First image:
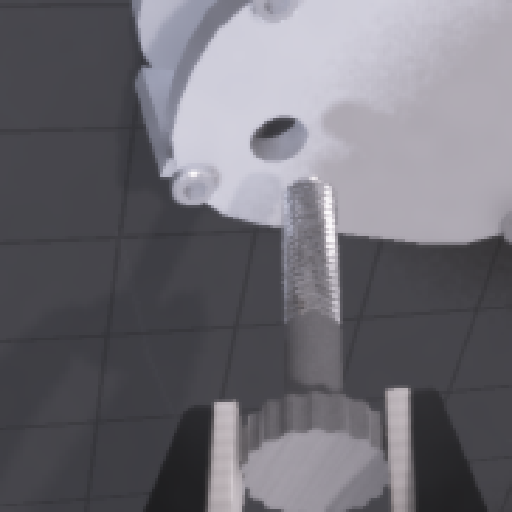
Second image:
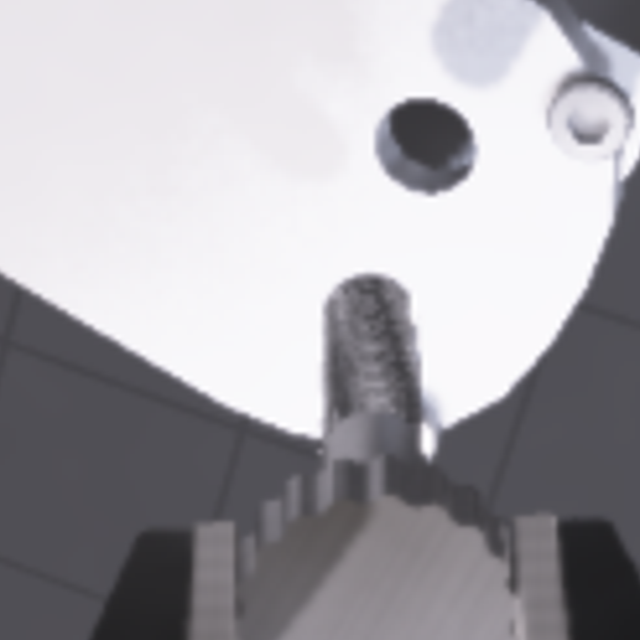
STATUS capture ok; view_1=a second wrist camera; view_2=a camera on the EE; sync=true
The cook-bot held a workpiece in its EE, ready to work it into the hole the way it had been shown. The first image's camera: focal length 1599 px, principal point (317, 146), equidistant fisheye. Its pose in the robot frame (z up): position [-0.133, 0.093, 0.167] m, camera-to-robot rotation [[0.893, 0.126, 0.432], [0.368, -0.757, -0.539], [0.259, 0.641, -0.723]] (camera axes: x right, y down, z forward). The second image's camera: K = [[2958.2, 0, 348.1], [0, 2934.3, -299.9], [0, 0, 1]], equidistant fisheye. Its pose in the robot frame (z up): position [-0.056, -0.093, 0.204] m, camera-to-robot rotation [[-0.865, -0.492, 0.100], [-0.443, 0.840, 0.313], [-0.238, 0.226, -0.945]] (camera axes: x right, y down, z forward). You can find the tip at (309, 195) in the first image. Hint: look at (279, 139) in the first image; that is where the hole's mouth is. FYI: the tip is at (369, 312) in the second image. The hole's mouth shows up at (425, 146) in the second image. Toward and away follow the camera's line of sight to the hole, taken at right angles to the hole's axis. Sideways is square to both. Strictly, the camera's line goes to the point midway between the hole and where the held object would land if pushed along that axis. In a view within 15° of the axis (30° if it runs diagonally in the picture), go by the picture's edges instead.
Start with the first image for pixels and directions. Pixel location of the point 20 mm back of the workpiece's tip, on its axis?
(312, 335)
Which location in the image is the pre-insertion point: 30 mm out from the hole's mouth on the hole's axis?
(347, 320)
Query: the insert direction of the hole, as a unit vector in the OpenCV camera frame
[-0.26, -0.64, 0.72]
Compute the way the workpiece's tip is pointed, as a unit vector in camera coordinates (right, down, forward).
[-0.02, -0.68, 0.73]
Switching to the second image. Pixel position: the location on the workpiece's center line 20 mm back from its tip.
(373, 461)
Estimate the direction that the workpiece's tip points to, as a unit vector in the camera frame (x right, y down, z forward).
[0.00, -0.22, 0.97]
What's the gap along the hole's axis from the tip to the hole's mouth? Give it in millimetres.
15 mm
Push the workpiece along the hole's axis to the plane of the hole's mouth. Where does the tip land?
(423, 216)
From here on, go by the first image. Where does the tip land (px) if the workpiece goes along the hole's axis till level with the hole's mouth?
(275, 107)
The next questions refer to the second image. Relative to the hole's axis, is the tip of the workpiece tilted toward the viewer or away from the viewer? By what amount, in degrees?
away, 7°
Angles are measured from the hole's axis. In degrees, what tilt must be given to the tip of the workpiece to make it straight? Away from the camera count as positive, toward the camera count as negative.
-7°
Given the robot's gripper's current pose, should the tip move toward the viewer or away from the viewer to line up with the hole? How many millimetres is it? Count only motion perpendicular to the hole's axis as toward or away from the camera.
toward, 5 mm
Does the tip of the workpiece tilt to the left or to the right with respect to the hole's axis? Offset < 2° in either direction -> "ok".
left
